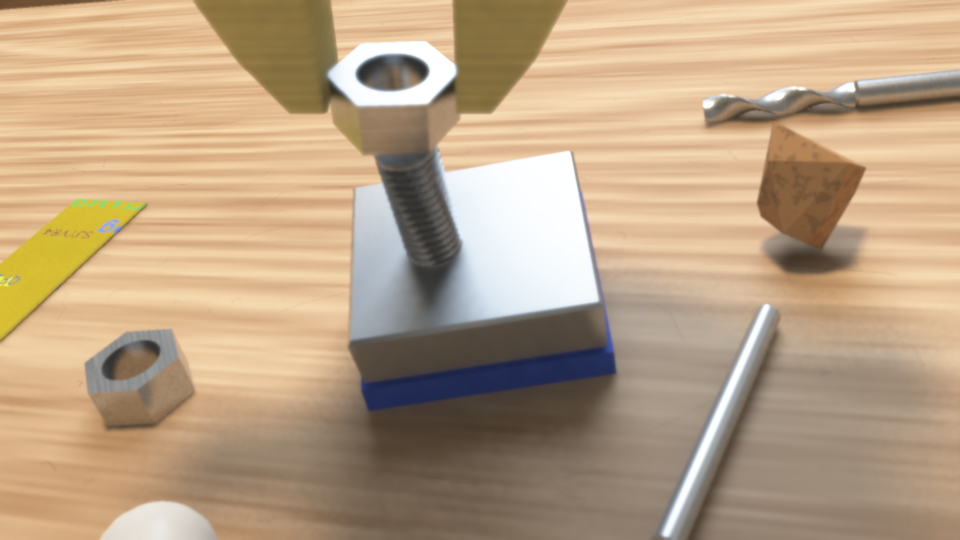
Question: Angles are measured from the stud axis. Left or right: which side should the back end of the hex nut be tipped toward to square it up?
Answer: Left
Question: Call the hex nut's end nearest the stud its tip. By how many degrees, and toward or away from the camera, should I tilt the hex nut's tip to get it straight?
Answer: 4 degrees, away from the camera.
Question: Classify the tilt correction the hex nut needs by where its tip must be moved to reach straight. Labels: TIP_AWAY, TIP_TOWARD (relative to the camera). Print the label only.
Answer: TIP_AWAY
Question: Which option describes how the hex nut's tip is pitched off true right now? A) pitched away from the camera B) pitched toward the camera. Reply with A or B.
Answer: B
